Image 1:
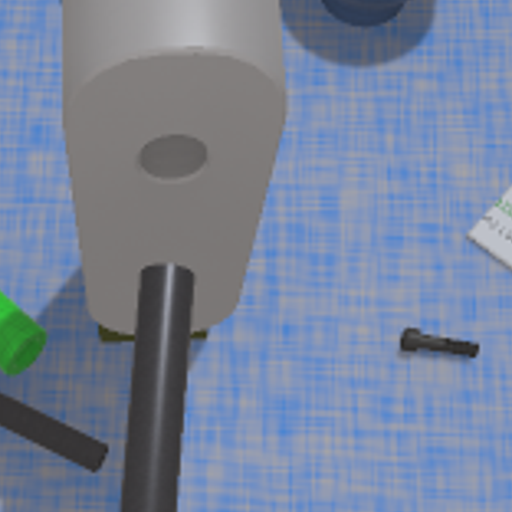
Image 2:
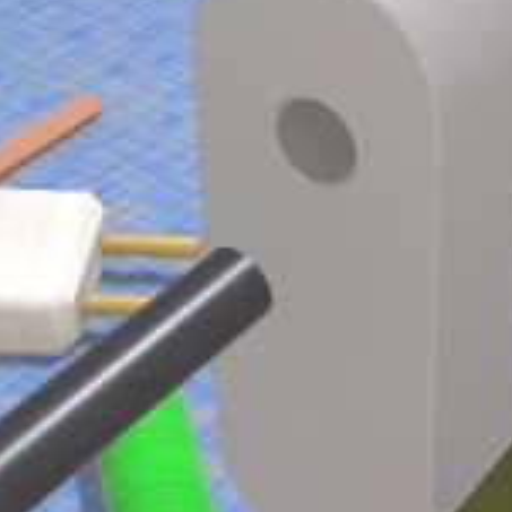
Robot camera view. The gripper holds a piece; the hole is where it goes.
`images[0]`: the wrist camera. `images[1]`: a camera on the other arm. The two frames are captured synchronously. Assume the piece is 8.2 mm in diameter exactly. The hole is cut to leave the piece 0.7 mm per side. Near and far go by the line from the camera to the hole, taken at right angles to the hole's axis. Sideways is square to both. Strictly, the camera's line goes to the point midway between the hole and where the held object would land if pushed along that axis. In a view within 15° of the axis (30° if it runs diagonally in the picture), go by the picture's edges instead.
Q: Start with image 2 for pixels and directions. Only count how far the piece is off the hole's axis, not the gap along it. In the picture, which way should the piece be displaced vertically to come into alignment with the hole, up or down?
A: Up
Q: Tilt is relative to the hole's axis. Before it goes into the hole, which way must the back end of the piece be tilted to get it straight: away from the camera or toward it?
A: The back end must be tilted 8° toward the camera.
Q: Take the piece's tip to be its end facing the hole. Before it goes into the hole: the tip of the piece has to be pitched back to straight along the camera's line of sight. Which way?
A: Away from the lens
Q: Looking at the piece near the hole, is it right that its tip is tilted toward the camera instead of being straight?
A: Yes
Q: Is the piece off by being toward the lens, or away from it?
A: Away from the lens, 8.1 mm.
